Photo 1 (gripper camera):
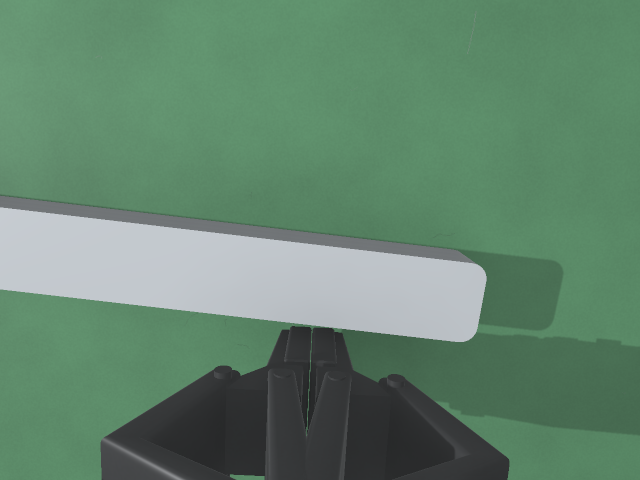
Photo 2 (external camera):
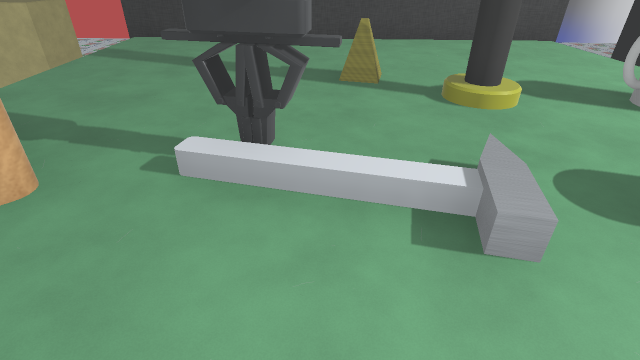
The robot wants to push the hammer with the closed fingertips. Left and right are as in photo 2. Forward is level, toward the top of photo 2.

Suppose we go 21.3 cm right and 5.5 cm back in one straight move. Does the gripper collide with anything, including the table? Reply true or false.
true
